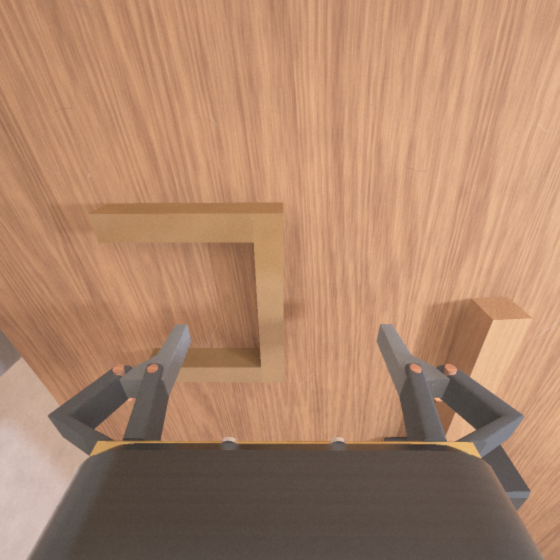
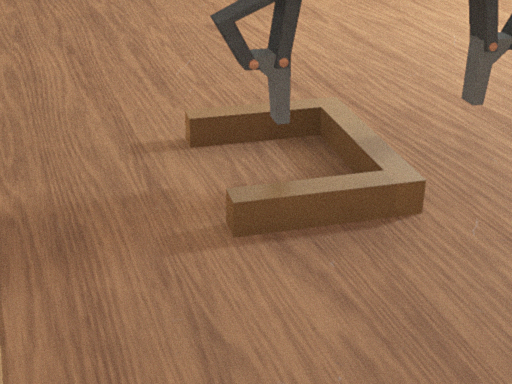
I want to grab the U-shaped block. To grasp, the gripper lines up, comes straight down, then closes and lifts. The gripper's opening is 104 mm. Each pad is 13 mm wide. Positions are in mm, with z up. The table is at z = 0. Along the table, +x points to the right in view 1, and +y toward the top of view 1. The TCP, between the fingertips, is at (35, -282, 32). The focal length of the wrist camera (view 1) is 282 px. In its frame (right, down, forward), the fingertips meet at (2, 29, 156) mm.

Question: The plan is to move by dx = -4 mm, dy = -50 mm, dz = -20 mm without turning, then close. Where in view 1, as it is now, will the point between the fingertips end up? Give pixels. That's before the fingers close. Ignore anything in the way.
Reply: (277, 367)

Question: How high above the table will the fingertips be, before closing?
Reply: 12 mm

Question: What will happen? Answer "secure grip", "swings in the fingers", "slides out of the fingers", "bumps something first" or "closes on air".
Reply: bumps something first

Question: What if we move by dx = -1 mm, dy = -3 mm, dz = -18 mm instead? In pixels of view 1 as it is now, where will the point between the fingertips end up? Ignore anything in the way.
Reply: (282, 316)

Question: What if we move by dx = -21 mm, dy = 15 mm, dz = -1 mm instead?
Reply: (243, 310)

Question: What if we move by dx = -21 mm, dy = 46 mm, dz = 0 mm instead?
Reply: (239, 259)

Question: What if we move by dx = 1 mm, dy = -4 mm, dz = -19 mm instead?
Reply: (284, 317)
